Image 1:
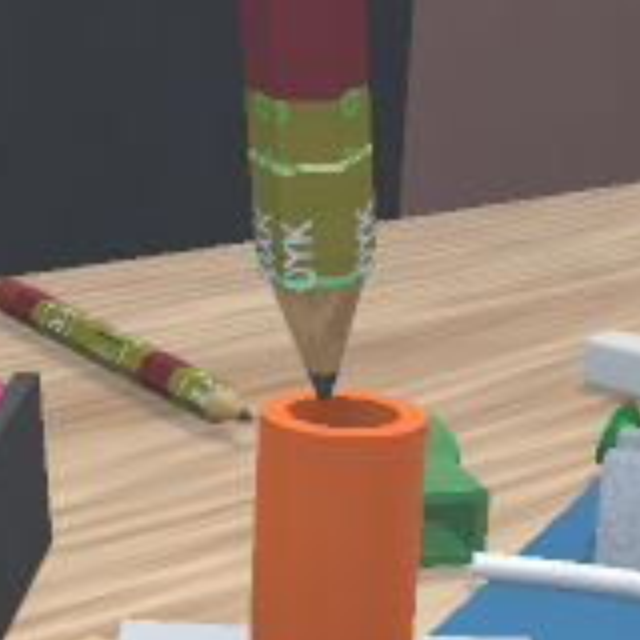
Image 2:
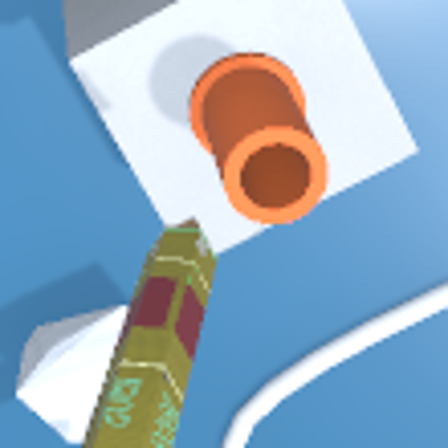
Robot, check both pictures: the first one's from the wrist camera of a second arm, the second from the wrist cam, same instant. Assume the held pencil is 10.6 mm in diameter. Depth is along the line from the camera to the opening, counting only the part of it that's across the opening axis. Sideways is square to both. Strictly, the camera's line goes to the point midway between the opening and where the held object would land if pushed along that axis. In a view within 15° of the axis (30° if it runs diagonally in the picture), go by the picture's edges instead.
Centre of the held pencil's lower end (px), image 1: x=324, y=398
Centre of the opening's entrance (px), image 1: x=343, y=412
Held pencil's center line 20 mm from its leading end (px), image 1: x=312, y=195
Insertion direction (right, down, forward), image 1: [-0.07, 0.99, 0.12]
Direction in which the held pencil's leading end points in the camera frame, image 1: [0.02, 0.95, 0.32]
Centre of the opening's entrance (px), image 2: x=275, y=176
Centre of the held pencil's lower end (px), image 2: x=192, y=220
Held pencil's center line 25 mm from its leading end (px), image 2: x=172, y=290
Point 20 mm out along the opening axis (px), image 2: x=297, y=227
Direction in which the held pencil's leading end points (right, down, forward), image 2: [0.23, -0.37, 0.90]
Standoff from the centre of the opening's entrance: 5.4 mm
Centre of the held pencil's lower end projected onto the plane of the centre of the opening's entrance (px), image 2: x=189, y=207
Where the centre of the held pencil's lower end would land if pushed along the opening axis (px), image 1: x=321, y=454
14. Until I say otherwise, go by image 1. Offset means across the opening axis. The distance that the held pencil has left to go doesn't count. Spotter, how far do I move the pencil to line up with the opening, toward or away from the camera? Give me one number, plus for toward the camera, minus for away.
-14.6 mm
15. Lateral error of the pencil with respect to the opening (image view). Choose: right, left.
Left
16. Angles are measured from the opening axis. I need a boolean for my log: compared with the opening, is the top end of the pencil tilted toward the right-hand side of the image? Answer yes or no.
no
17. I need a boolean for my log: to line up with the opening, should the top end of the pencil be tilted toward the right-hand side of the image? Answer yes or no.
yes
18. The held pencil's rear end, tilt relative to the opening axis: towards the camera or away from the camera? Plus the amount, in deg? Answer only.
12° towards
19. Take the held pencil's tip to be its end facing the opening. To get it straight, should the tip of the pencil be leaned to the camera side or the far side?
Lean it 12° to the camera side.
